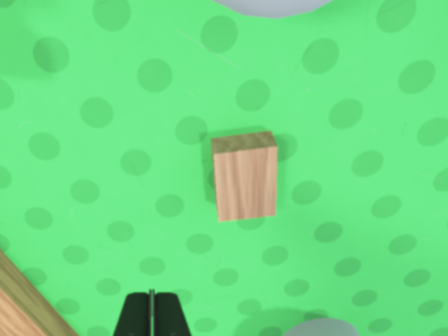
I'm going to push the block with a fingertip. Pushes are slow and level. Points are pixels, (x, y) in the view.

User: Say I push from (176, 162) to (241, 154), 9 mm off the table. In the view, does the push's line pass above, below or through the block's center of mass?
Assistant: Above it

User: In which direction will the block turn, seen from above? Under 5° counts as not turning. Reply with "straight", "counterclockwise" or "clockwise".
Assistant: clockwise
